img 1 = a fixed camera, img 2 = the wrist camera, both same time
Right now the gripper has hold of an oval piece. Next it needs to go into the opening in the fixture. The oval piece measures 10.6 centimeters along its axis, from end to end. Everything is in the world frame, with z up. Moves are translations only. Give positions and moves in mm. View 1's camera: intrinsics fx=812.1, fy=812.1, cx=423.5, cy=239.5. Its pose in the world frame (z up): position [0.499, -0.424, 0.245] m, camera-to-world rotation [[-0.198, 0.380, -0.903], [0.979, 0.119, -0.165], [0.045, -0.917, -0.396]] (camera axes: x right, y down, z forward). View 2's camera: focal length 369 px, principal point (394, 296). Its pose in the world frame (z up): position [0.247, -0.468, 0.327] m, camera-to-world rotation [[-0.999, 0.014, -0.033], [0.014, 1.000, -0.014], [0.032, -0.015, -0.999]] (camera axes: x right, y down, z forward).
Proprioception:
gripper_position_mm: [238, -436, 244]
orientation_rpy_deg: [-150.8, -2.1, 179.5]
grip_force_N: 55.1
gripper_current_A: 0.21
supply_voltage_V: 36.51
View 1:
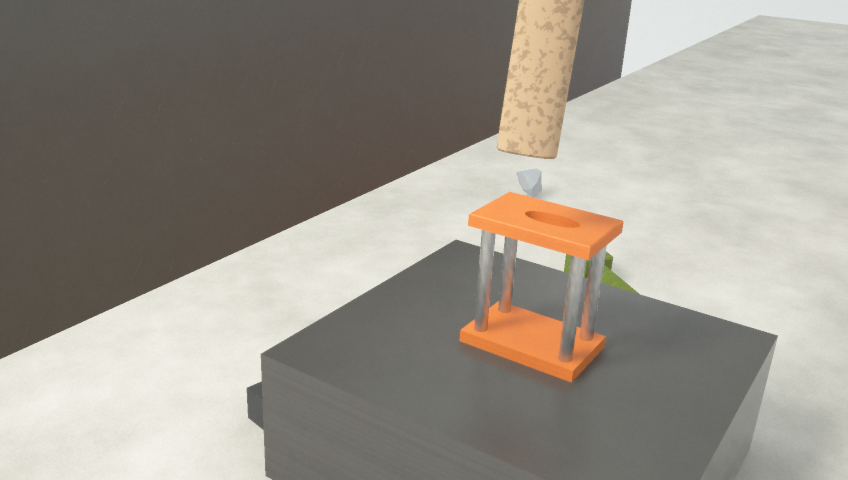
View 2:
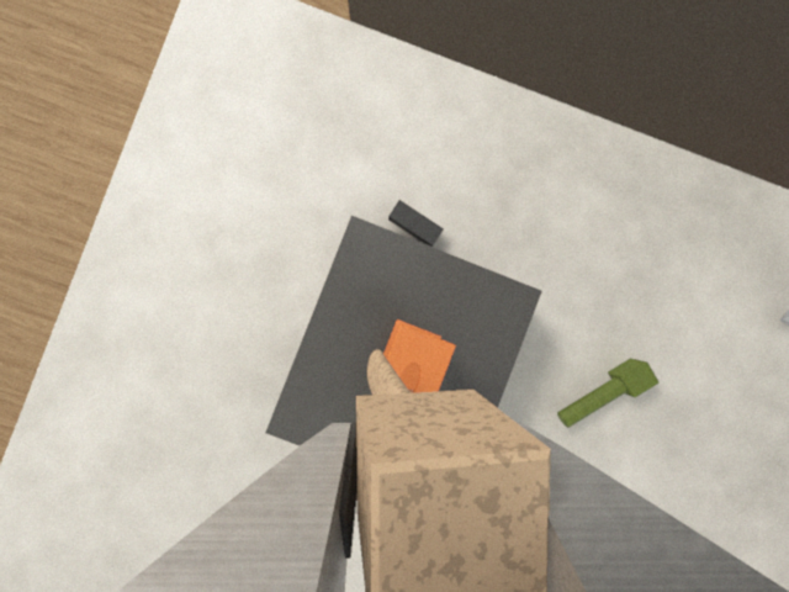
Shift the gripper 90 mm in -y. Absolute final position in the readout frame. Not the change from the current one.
[238, -526, 244]
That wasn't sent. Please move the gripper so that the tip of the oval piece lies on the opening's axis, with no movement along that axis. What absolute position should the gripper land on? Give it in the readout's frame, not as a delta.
[223, -426, 244]
